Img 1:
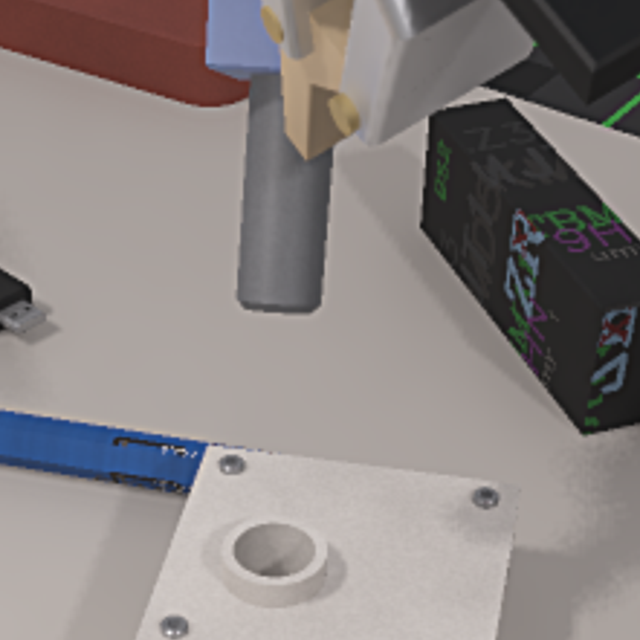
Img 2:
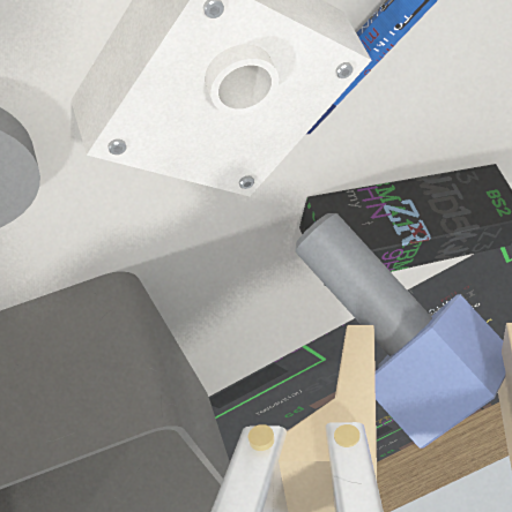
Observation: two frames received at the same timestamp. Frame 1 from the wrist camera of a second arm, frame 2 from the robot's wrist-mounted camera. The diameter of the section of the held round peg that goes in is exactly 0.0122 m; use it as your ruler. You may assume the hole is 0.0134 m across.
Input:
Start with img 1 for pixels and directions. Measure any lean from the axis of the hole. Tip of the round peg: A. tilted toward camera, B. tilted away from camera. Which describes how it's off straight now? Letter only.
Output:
A
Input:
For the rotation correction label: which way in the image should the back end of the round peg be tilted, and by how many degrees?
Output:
Left, 3°
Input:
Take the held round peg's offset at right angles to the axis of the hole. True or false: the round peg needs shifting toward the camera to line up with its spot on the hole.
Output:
True
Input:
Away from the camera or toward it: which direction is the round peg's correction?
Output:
Toward the camera.
